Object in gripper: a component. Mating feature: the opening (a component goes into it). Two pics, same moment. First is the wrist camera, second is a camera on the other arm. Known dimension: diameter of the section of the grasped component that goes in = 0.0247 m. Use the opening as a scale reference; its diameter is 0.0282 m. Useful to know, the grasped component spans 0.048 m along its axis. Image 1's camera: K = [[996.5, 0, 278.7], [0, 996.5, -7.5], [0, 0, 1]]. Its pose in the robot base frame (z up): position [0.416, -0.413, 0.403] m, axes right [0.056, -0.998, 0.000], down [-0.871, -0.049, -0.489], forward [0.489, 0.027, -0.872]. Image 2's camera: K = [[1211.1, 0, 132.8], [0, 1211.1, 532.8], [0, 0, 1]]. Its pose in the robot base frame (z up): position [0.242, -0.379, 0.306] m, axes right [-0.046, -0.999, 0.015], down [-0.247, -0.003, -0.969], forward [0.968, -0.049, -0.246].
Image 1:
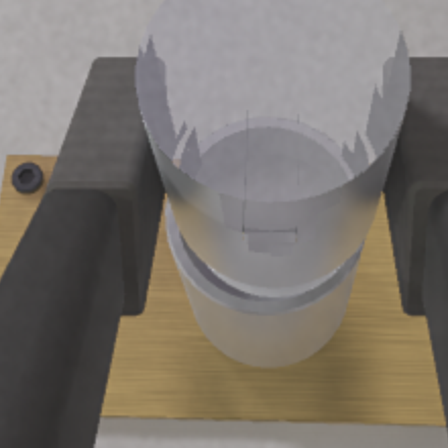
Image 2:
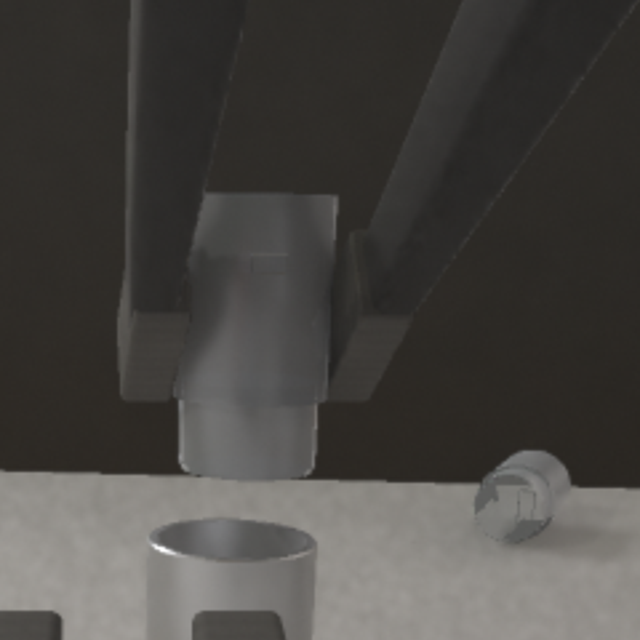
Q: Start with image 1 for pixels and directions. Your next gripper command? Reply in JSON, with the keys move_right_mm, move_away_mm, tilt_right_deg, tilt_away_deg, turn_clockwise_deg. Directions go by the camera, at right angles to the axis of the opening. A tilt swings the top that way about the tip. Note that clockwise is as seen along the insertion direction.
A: {"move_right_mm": -1.2, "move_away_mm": 4.5, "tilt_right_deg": 0, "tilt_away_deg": 0, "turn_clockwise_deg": 0}
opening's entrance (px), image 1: (266, 210)
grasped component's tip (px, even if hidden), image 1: (274, 210)
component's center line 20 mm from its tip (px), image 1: (274, 163)
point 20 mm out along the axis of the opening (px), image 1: (265, 167)
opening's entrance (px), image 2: (232, 538)
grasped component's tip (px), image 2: (246, 468)
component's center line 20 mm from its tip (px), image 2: (250, 358)
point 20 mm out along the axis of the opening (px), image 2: (235, 433)
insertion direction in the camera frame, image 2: [-0.01, 0.97, 0.25]
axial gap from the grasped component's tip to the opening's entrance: 14 mm
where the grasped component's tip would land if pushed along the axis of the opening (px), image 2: (243, 544)
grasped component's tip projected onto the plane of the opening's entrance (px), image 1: (275, 238)
